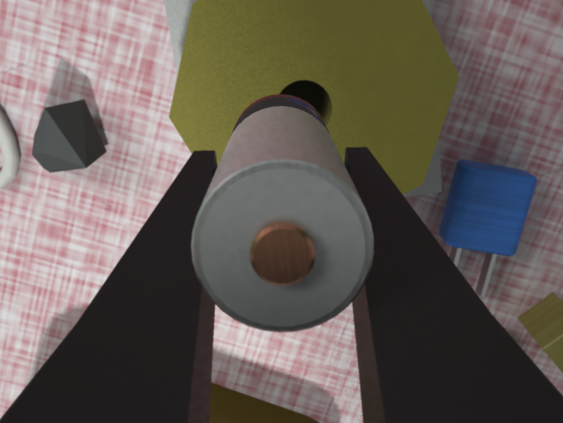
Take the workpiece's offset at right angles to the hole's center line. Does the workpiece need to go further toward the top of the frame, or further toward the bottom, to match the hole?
Further toward the bottom

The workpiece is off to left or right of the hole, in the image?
Left

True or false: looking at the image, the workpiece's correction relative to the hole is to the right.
True
